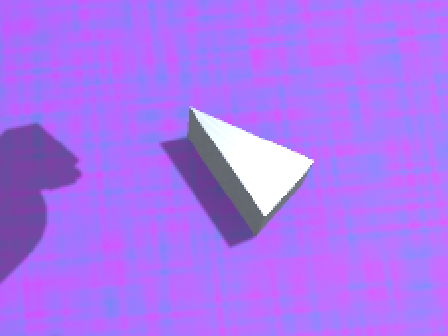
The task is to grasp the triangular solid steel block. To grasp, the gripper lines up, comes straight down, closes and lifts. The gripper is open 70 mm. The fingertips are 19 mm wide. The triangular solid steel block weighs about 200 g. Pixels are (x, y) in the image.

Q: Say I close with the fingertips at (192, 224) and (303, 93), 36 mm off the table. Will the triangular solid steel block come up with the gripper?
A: No.
